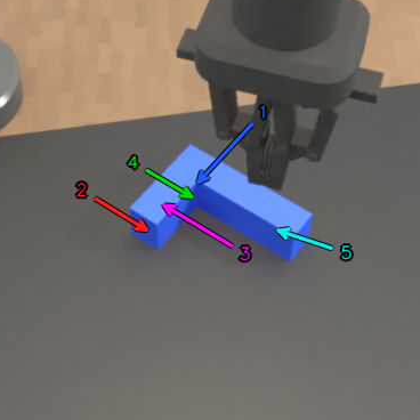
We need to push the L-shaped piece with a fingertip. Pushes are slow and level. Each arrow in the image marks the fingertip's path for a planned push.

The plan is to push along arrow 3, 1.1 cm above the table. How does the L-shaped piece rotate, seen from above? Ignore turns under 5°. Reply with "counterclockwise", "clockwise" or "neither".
clockwise
